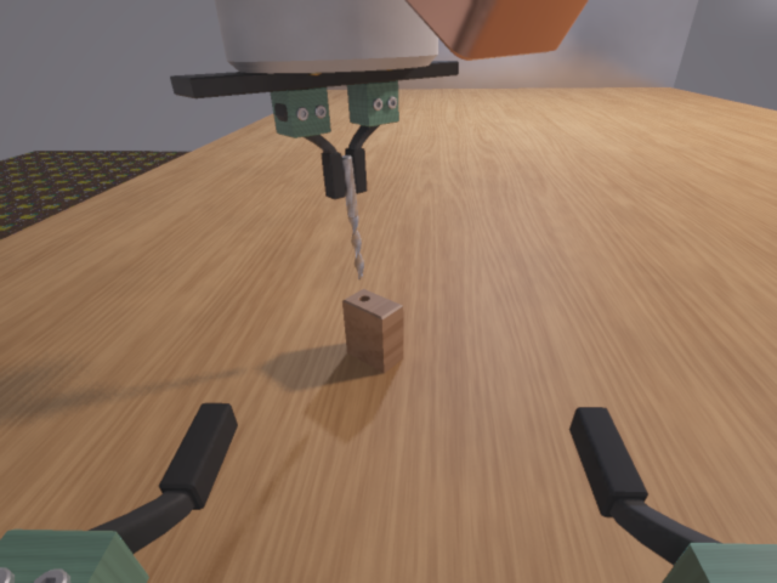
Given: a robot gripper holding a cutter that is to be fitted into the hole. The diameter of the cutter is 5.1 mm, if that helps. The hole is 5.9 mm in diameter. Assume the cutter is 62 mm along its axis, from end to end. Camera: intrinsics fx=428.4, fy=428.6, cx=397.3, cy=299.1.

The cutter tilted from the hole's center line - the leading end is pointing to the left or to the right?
right
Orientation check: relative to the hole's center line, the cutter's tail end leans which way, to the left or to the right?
left
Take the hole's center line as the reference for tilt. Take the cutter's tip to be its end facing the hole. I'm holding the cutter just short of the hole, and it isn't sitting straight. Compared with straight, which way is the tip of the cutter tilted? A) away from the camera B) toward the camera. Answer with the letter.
A
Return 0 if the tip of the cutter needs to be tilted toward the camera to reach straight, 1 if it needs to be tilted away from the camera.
0
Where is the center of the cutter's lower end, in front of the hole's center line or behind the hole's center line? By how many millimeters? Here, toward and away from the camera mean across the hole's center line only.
behind, 1.5 mm
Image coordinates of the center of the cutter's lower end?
x=360, y=277
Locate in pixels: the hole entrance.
x=364, y=298
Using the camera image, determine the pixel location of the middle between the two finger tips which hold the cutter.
x=346, y=194
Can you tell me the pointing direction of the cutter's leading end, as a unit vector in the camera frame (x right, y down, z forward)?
[0.06, 0.82, 0.57]
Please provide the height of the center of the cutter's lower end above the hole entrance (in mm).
12.1 mm
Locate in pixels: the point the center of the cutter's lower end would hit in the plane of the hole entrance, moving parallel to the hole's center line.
x=362, y=297
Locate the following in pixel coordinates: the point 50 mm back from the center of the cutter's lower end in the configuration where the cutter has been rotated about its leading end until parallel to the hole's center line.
x=354, y=181
